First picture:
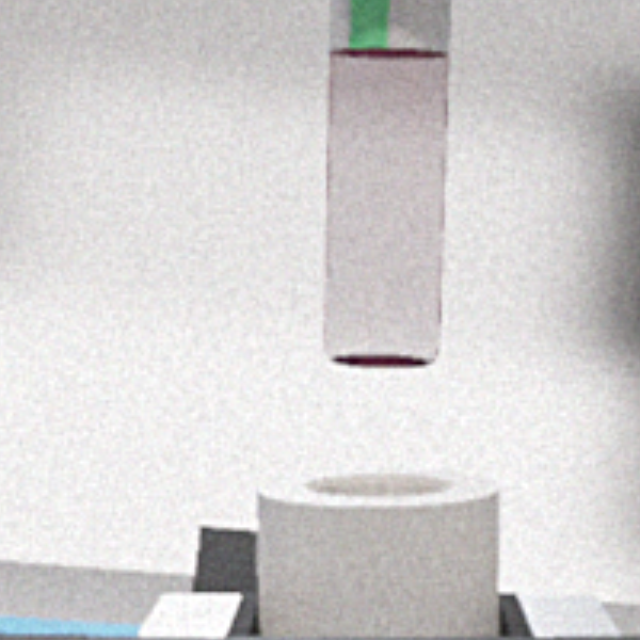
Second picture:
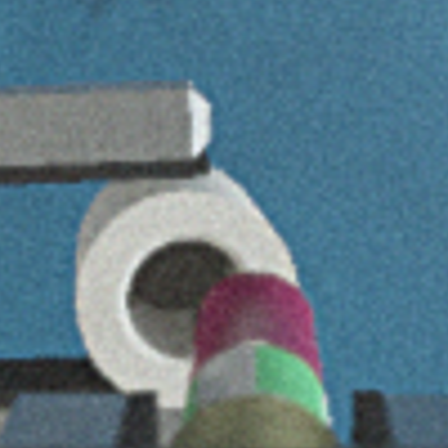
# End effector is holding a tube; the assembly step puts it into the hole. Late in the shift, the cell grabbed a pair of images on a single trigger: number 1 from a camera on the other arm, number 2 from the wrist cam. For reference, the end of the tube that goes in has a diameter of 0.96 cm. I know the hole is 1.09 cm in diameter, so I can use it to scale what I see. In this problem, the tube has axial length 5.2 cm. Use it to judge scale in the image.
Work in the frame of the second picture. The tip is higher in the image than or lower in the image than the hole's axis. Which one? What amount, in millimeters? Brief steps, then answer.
Tip at (255, 324), hole at (188, 301)
Gap along the axis ≈ 9.5 mm
Pushed straight in, it lands at (243, 301)
Its miss has a component of 1.9 px down in the image
Scale that way ≈ 11.2 px/mm
Offset = 1.9 / 11.2 = 0.2 mm
=> 0.2 mm lower
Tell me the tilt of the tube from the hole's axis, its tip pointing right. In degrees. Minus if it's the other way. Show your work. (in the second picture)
Tip at (255, 324)
30 mm back along its center line: (255, 436)
If it were straight, that would be at (304, 420)
The difference has a component of 48.9 px left
At about 15.38 px/mm, that's 48.9 / 15.38 = 3.2 mm
Its rear end leans asin(3.2 / 30) = 6° that way, so its tip points right
=> 6
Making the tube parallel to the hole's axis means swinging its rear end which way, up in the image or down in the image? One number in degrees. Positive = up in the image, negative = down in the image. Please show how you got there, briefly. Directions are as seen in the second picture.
Tip at (255, 324)
30 mm back along its center line: (255, 436)
If it were straight, that would be at (304, 420)
The difference has a component of 15.1 px down in the image
At about 14.9 px/mm, that's 15.1 / 14.9 = 1.0 mm
Its rear end leans asin(1.0 / 30) = 2° that way, so its tip points up in the image
=> 2
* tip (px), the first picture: (381, 361)
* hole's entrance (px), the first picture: (378, 484)
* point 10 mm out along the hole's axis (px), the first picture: (377, 358)
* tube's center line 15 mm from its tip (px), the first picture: (386, 178)
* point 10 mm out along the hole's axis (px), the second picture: (196, 325)
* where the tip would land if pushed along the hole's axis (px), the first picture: (381, 475)
